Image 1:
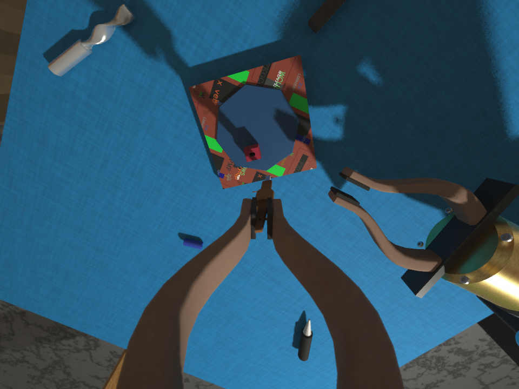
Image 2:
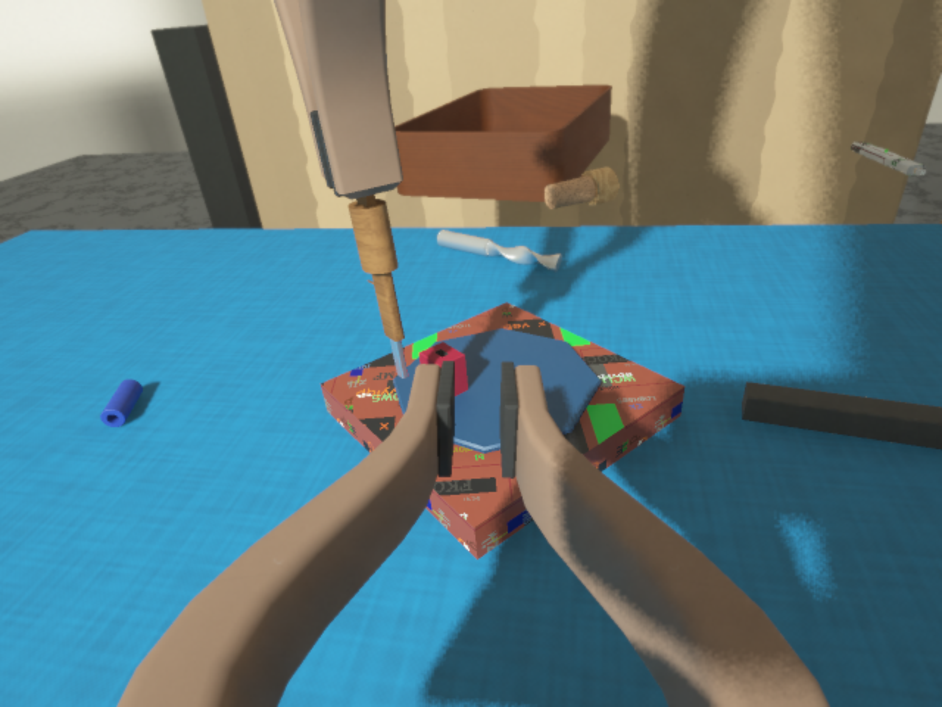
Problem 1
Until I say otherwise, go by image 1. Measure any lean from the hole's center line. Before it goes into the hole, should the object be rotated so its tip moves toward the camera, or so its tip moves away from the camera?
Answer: It should be rotated so its tip moves away from the camera.
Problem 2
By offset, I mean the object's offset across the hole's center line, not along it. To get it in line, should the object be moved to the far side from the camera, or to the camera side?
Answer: To the camera side, 15.5 mm.
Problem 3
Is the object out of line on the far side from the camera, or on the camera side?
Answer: On the far side from the camera, 15.5 mm.
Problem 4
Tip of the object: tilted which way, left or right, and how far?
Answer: 4° to the right
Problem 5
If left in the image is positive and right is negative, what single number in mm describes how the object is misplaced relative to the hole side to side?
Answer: -13.9 mm
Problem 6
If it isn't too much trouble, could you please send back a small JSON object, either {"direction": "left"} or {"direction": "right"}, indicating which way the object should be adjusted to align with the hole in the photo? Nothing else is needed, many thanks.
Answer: {"direction": "left"}
